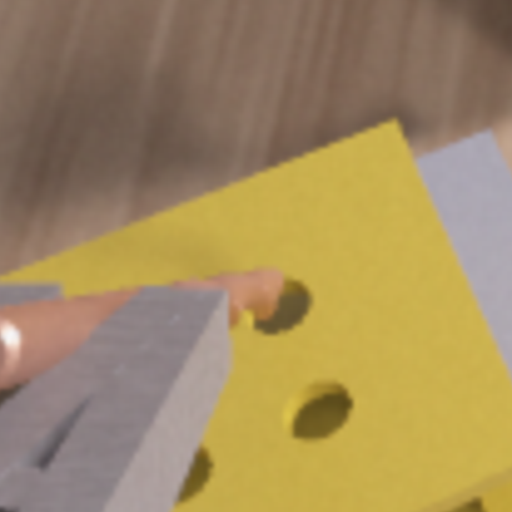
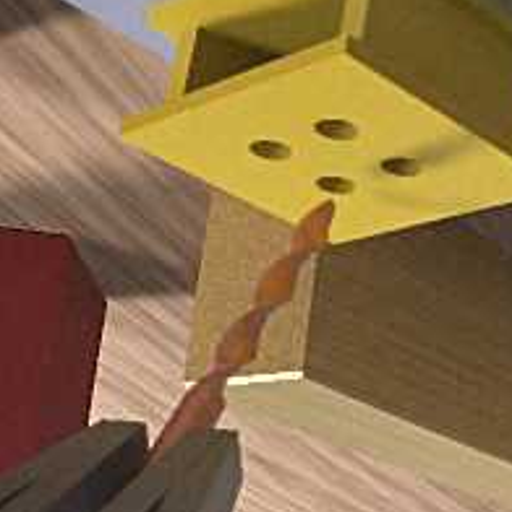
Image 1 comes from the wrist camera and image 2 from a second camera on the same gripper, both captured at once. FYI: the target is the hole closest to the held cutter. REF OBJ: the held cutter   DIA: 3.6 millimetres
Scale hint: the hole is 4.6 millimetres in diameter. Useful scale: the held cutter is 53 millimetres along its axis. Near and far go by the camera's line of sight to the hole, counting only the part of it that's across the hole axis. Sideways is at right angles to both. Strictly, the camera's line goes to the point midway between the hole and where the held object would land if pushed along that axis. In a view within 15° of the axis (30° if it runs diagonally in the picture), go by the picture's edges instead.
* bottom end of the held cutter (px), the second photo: [327, 212]
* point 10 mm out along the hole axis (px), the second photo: [324, 275]
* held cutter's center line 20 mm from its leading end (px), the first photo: [185, 309]
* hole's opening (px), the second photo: [336, 185]
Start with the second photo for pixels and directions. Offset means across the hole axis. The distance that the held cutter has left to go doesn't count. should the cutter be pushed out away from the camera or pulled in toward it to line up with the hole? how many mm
pushed out away from the camera, 0.8 mm
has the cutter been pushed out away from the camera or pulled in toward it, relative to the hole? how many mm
pulled in toward the camera, 0.8 mm
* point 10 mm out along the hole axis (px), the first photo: [239, 231]
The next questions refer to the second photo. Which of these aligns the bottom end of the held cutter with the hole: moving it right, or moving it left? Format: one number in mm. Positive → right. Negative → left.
0.6
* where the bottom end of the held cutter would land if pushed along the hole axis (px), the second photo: [331, 181]
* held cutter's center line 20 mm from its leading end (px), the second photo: [248, 332]
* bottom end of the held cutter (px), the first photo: [266, 293]
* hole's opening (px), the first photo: [278, 306]
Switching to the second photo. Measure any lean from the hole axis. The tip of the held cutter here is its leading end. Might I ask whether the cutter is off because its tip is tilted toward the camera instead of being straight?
No
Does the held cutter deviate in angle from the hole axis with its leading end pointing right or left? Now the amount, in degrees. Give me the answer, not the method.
17° right
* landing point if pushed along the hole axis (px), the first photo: [279, 318]
